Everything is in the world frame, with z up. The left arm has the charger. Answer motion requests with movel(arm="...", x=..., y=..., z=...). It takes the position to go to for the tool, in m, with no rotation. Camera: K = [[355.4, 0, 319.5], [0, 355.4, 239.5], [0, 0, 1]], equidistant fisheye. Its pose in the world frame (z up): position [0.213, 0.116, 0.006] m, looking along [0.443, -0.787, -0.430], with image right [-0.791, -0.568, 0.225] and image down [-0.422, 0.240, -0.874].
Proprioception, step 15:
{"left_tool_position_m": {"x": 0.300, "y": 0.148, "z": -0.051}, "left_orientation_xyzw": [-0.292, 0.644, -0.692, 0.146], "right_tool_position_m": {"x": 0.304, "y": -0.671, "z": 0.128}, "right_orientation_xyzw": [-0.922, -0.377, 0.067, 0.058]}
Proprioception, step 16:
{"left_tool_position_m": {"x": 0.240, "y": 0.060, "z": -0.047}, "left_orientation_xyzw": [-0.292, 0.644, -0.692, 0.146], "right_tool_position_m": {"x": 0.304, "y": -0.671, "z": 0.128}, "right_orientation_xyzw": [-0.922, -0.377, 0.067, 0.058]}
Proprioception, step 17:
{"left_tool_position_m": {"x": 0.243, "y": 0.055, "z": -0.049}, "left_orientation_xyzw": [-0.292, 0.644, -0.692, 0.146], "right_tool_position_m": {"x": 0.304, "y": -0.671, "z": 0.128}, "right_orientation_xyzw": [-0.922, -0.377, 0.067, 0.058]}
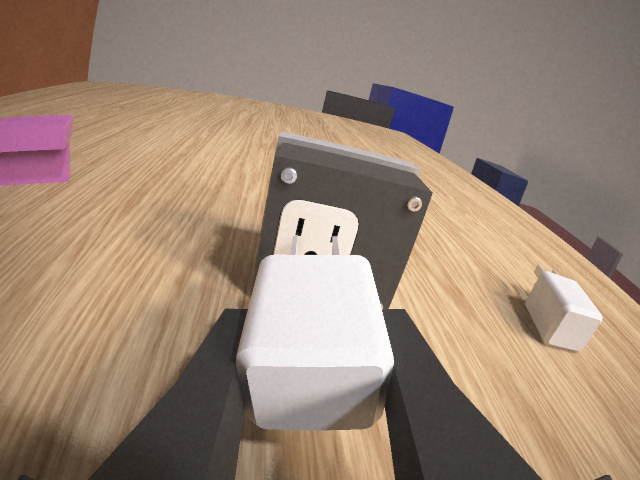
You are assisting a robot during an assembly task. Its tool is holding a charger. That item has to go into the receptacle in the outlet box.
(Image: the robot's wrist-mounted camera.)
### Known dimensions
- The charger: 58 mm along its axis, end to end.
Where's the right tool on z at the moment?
0.128
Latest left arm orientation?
[-0.292, 0.644, -0.692, 0.146]
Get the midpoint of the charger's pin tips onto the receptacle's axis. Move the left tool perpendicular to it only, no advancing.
movel(arm="left", x=0.243, y=0.055, z=-0.049)
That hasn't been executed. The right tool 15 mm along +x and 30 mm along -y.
movel(arm="right", x=0.319, y=-0.701, z=0.128)
